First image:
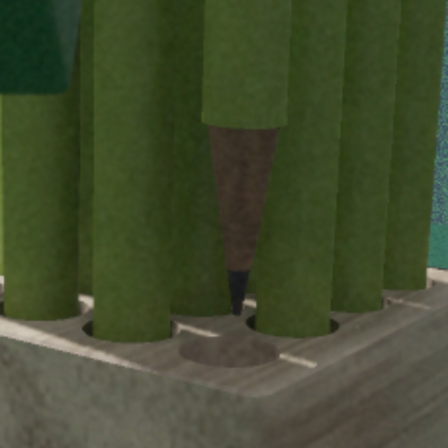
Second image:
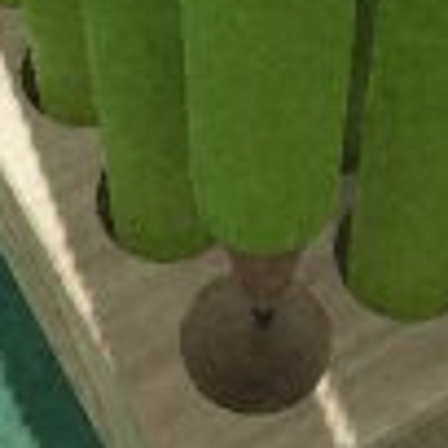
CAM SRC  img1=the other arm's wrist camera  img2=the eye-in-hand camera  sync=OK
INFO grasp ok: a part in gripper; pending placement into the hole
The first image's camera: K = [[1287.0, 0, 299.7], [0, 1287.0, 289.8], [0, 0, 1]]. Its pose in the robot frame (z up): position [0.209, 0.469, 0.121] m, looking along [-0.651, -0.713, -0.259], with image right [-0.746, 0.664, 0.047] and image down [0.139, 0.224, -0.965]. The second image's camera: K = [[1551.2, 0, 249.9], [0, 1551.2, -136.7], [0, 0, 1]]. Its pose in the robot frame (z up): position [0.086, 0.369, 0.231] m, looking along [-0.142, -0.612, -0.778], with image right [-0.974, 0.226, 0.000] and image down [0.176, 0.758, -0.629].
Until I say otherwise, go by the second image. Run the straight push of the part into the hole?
Yes. It's lined up and straight, so push it straight in.
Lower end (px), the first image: (237, 314)
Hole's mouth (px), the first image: (229, 351)
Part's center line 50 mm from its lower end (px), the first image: (247, 28)
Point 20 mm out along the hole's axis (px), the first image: (233, 242)
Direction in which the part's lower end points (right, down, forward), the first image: [-0.05, 0.96, 0.26]
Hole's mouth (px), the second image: (256, 339)
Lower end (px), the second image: (263, 323)
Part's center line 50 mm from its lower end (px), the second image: (266, 104)
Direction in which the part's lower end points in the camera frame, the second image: [0.00, 0.63, 0.78]
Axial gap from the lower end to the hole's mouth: 7.0 mm
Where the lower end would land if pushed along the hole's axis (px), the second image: (263, 346)
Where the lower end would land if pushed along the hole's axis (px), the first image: (235, 352)
